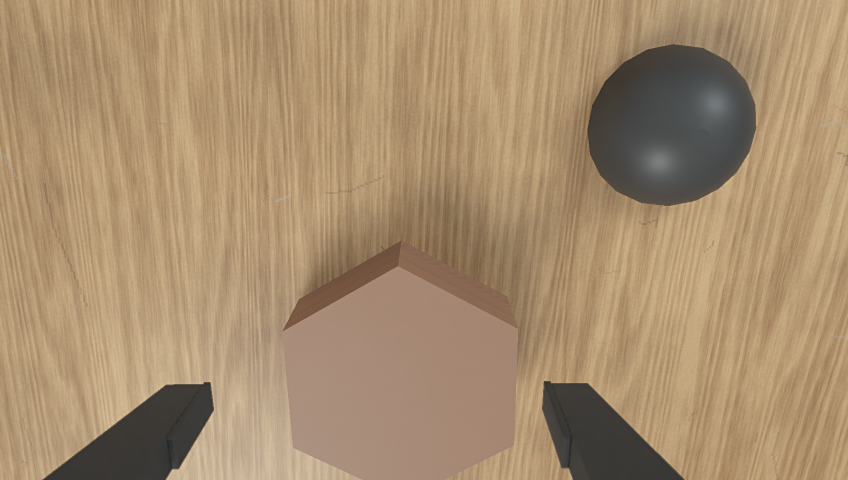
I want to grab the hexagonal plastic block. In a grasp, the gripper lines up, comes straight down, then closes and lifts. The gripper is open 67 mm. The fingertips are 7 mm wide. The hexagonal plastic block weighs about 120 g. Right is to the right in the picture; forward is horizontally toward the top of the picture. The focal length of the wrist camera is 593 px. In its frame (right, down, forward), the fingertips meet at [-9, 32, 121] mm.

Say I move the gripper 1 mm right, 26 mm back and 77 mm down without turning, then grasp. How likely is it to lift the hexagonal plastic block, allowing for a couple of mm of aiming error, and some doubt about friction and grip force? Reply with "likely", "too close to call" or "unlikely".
unlikely

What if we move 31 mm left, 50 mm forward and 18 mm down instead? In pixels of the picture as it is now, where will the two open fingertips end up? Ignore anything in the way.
[65, 137] and [388, 136]

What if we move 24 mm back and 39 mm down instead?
[269, 395] and [511, 394]

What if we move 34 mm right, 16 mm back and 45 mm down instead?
[393, 357] and [629, 356]

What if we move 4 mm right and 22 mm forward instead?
[223, 293] and [572, 292]

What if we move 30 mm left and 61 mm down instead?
[183, 285] and [406, 284]

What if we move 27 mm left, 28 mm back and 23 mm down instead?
[150, 441] and [413, 440]

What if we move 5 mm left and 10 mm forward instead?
[181, 350] and [519, 349]
